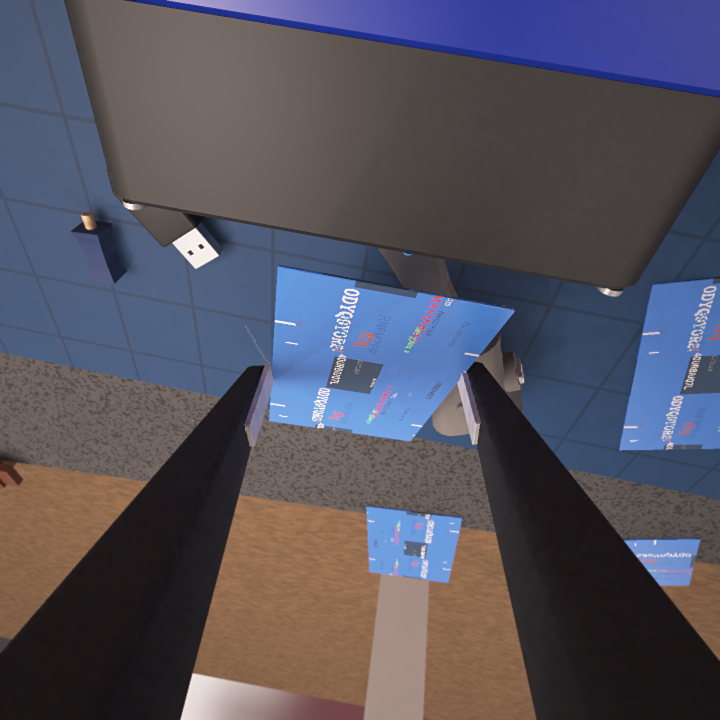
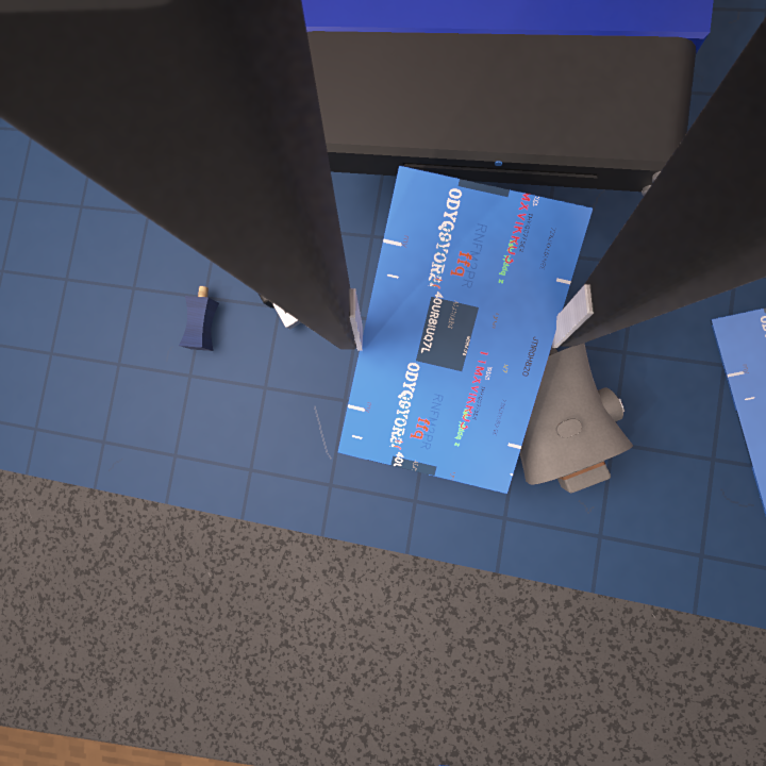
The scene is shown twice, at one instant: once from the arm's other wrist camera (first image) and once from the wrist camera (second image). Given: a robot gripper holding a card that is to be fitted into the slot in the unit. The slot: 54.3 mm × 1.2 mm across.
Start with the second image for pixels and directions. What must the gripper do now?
Tilt the card's rear end 7° to the right and 15° toward the viewer, pivoting on its tip. Twist it 7° anticlockwise, as seen from its rear end. Shift the card 6.0 mm away from the viewer. Then guide it straight in.
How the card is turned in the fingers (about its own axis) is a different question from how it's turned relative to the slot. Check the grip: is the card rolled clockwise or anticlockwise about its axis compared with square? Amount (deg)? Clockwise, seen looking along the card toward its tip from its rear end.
anticlockwise, 4°
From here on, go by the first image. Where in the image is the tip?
(400, 288)
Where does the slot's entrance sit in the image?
(409, 242)
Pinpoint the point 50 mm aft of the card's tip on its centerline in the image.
(358, 388)
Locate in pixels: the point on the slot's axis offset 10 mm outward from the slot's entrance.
(401, 280)
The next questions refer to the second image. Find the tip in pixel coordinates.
(495, 186)
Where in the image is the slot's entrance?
(497, 170)
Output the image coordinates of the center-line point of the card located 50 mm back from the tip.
(450, 361)
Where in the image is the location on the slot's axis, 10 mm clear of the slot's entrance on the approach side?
(493, 203)
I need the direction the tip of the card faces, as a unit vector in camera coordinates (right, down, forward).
[0.22, -0.95, -0.22]
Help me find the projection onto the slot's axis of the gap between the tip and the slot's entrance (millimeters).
8.0 mm
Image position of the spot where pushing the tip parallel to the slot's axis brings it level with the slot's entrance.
(498, 158)
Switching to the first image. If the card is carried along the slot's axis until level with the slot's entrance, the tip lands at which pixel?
(406, 256)
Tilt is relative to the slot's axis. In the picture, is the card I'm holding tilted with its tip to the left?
No
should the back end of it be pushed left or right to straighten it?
right
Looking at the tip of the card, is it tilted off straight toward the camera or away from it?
Toward
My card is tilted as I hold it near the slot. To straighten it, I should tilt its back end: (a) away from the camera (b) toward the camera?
b
